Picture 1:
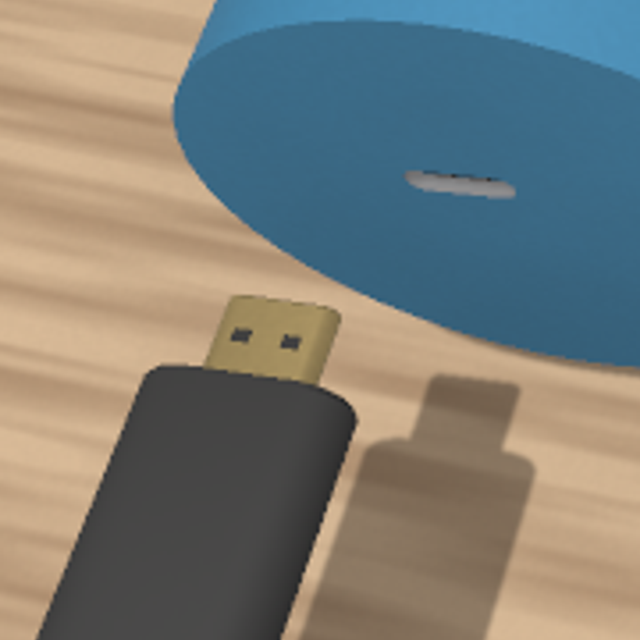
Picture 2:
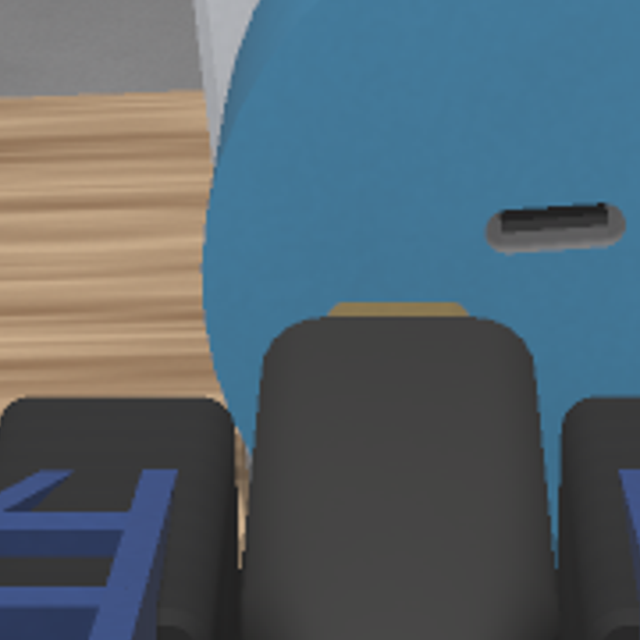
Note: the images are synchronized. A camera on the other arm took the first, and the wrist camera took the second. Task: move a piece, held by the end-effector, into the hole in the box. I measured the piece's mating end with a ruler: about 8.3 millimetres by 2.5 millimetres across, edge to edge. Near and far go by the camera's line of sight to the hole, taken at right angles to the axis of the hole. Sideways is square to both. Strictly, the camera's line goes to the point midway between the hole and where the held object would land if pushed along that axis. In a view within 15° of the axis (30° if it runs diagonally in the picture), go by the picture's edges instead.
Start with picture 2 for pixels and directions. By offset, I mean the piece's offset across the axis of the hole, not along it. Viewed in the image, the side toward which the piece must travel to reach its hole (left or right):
Right
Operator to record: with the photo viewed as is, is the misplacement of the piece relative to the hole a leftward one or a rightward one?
Leftward
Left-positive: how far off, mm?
9.7 mm
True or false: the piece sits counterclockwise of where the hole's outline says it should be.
False.
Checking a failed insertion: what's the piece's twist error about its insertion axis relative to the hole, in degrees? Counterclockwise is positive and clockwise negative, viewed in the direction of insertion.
-4°
